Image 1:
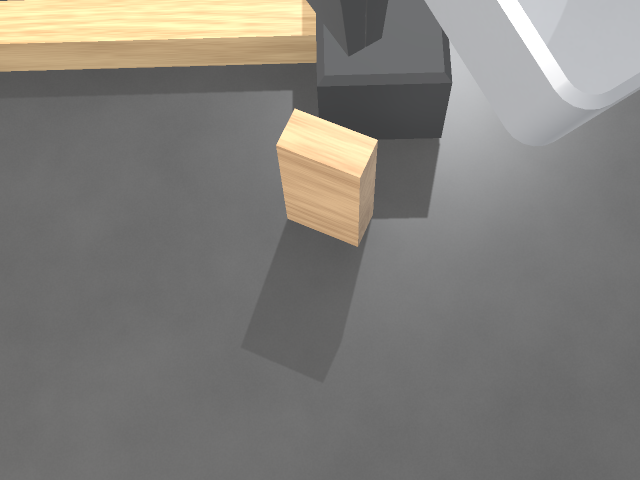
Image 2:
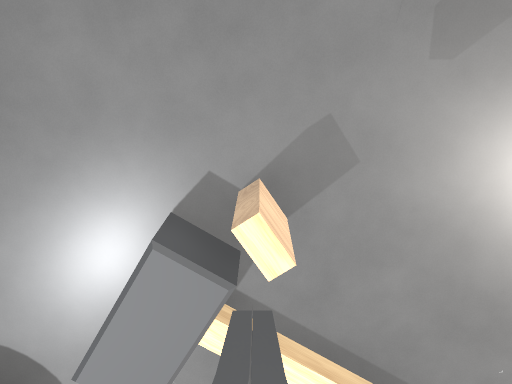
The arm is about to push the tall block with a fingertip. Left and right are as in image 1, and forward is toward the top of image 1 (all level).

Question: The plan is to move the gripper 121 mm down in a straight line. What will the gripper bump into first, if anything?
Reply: The tall block
